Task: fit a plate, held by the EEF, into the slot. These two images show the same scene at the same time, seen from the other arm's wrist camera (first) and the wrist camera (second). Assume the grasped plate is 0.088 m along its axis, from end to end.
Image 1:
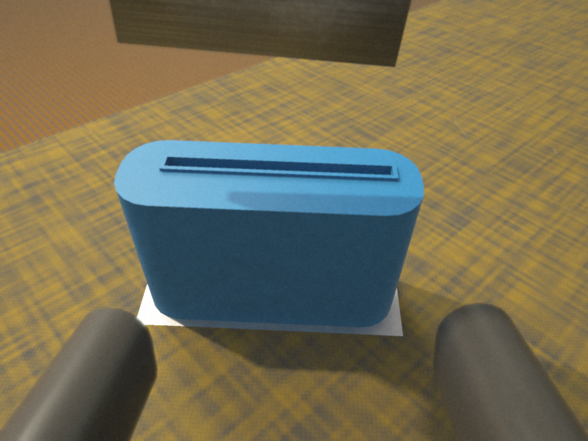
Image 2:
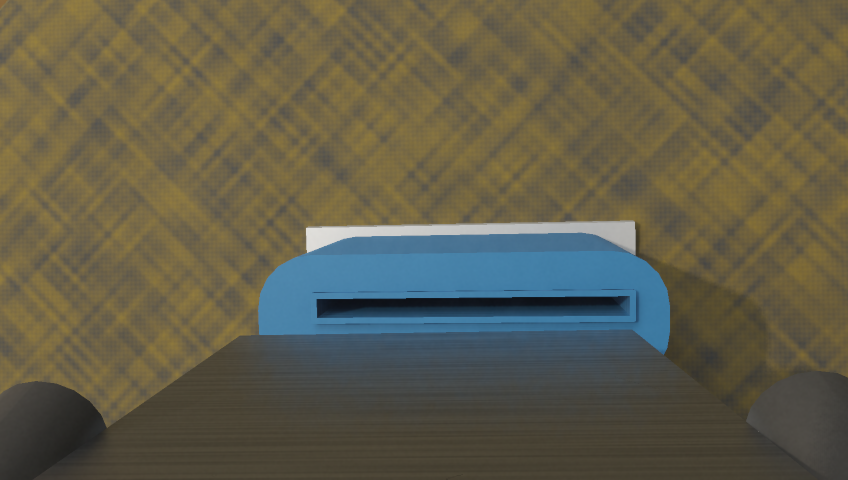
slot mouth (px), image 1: (278, 165)
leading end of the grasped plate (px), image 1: (258, 52)
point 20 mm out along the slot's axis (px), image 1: (278, 109)
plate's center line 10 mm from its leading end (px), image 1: (258, 11)
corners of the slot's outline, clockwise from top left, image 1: (167, 156), (392, 165), (393, 175), (164, 165)
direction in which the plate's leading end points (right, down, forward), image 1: [-0.07, 0.69, 0.72]
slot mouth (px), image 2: (470, 307)
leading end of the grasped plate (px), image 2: (434, 342)
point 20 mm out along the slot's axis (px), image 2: (467, 323)
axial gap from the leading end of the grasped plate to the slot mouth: 36.4 mm
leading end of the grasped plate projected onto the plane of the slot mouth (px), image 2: (447, 308)
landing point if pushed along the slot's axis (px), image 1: (262, 165)
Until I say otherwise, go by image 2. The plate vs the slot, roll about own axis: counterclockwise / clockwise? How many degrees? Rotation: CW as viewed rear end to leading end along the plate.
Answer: 0°
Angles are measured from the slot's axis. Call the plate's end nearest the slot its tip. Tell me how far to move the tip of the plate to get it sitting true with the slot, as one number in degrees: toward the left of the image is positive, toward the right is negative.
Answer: -3°
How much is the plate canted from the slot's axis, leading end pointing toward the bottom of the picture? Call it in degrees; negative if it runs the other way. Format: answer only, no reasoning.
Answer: 0
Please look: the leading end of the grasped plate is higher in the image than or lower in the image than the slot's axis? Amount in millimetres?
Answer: 0.3 mm lower
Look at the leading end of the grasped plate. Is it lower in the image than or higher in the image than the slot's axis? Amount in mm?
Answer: 0.3 mm lower
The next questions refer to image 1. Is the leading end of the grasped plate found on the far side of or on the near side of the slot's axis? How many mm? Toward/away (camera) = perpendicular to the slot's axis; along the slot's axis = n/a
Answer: 0.2 mm to the far side
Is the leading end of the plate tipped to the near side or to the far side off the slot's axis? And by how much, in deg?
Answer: 0°
